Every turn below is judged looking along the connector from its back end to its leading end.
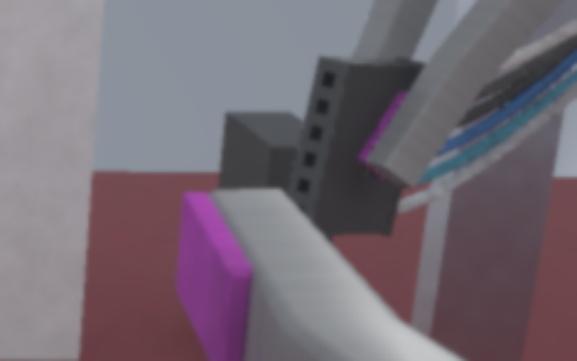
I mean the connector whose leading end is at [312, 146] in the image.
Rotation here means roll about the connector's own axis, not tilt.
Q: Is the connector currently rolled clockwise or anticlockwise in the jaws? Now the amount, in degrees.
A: 5° anticlockwise
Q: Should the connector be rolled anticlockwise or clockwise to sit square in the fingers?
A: Clockwise
